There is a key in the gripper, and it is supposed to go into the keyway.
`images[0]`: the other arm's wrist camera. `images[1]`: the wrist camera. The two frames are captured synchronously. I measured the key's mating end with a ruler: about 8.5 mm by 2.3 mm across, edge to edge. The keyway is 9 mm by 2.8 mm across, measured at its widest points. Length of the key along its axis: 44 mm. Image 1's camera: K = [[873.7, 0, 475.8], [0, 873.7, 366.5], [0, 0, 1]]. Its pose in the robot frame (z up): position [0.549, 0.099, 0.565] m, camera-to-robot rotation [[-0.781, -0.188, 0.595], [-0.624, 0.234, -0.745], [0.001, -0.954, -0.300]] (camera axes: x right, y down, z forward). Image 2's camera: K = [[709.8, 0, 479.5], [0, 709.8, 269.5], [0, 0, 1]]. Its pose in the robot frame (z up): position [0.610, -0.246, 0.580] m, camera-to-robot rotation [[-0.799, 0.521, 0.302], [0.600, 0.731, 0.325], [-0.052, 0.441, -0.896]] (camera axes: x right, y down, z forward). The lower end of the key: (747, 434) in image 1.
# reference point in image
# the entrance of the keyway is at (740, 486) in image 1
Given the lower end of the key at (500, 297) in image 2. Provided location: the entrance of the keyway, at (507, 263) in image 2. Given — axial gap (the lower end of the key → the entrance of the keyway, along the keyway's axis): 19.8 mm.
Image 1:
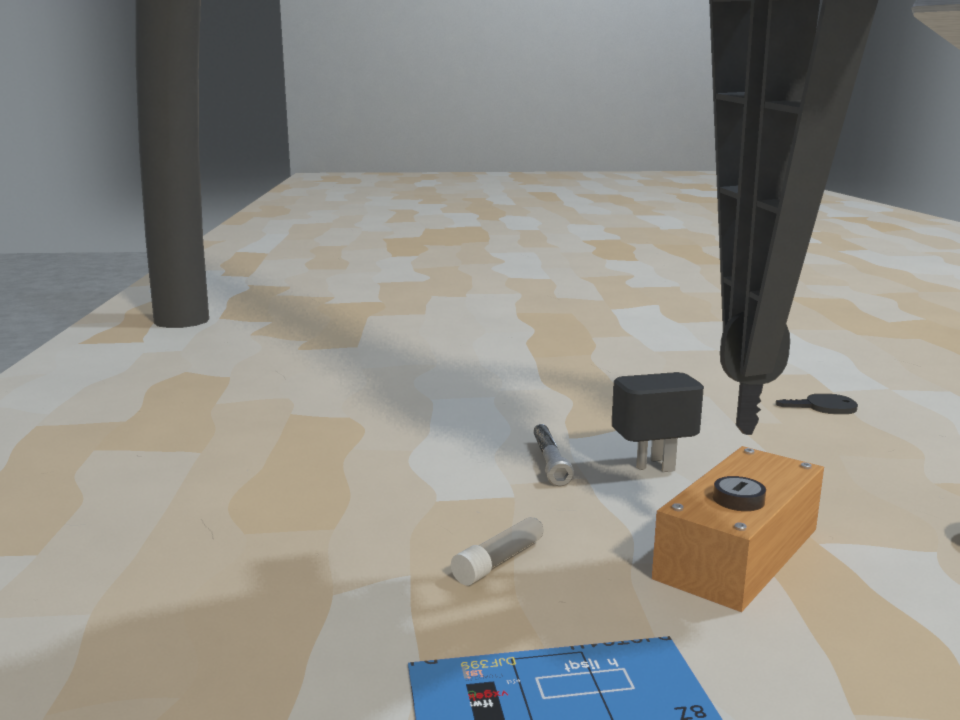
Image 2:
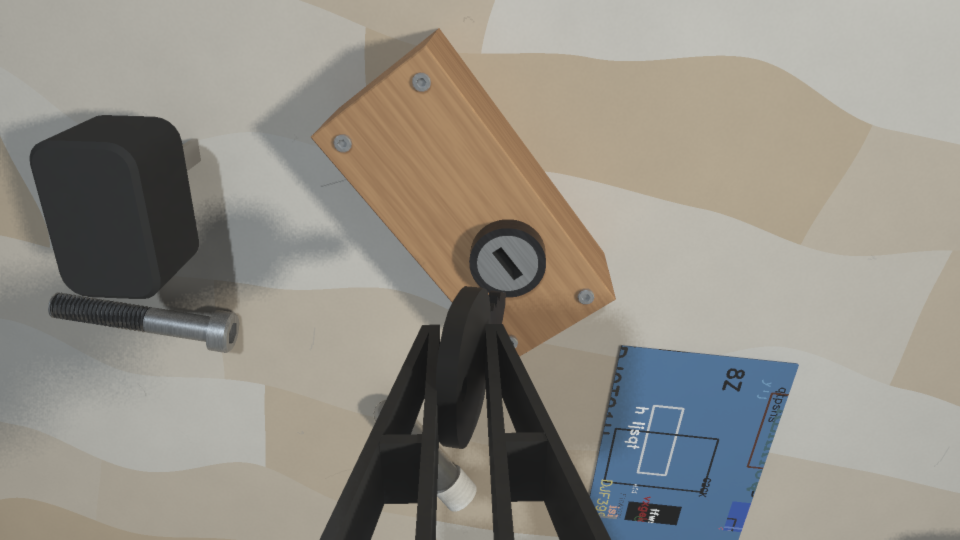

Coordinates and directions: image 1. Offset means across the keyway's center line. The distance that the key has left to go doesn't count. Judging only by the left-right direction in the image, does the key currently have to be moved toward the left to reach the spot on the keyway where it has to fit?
Yes

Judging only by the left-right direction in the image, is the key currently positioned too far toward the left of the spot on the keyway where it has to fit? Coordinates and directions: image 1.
No
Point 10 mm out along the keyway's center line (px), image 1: (742, 461)
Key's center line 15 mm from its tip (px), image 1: (750, 392)
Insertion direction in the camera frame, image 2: [0.05, -0.44, 0.90]
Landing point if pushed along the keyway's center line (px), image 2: (502, 257)
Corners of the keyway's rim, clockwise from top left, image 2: (491, 252), (501, 246), (523, 274), (513, 280)
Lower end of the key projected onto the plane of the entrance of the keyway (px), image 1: (742, 484)

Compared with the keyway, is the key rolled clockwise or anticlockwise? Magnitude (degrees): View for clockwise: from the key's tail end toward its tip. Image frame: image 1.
37 deg clockwise

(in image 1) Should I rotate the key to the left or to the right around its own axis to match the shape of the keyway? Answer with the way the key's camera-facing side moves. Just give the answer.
Right

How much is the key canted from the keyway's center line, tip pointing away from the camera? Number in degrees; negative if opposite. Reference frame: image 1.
-11

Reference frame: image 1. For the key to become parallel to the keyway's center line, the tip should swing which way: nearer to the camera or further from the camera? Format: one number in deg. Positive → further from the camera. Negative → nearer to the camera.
11
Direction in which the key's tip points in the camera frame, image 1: [-0.06, 0.99, 0.12]

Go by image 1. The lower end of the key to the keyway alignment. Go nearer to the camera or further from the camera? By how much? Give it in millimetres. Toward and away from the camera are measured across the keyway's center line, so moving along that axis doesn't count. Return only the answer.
1.9 mm nearer

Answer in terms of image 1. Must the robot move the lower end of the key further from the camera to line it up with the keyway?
No
